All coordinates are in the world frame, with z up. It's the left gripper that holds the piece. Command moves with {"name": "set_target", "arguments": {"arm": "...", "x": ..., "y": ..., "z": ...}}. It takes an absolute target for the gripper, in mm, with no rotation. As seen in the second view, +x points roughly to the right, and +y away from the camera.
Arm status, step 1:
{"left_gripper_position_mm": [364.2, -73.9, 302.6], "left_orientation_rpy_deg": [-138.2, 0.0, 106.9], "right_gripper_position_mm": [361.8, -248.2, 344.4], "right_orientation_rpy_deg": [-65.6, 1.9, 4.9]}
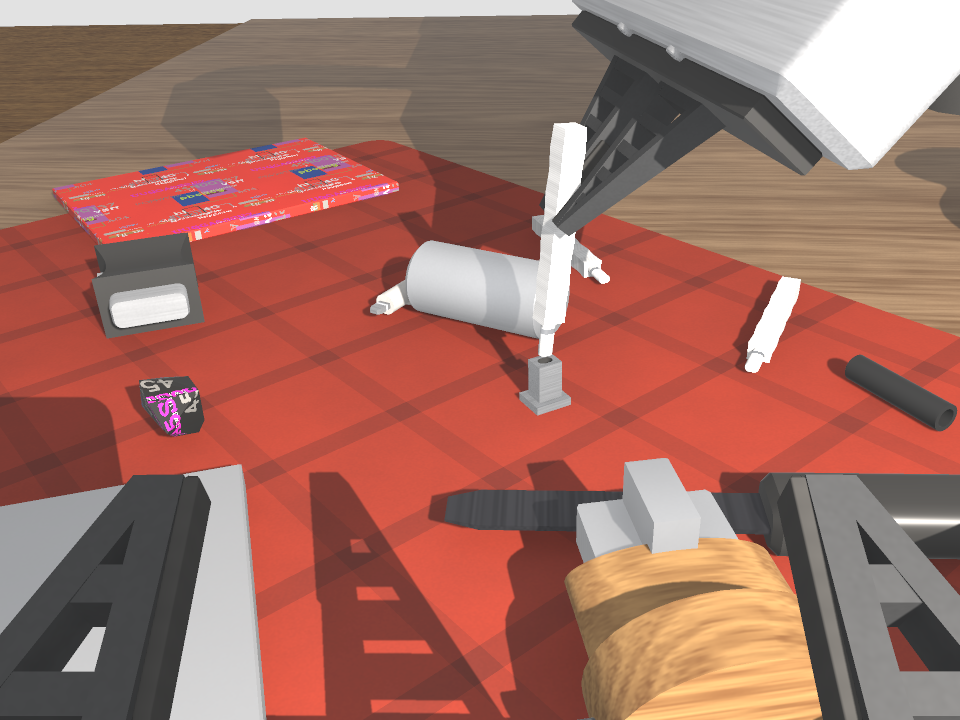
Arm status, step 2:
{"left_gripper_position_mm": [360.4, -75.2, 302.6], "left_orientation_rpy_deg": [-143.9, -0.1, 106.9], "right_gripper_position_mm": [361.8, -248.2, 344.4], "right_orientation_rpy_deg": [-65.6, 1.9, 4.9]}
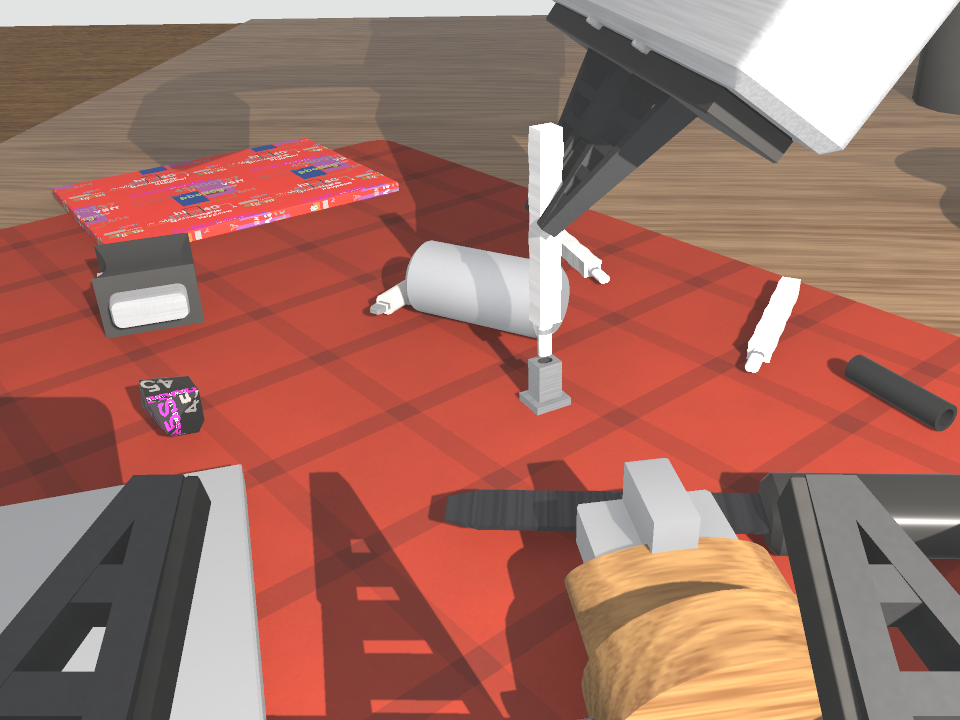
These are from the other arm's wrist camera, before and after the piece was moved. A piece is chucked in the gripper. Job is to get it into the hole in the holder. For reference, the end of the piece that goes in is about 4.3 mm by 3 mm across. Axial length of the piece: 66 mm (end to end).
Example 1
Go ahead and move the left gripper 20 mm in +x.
{"name": "set_target", "arguments": {"arm": "left", "x": 380.4, "y": -75.2, "z": 302.6}}
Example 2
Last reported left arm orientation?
[-143.9, -0.1, 106.9]
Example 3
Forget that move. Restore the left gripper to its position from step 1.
{"name": "set_target", "arguments": {"arm": "left", "x": 364.2, "y": -73.9, "z": 302.6}}
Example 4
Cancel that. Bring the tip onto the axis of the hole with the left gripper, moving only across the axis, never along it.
{"name": "set_target", "arguments": {"arm": "left", "x": 360.5, "y": -75.2, "z": 302.6}}
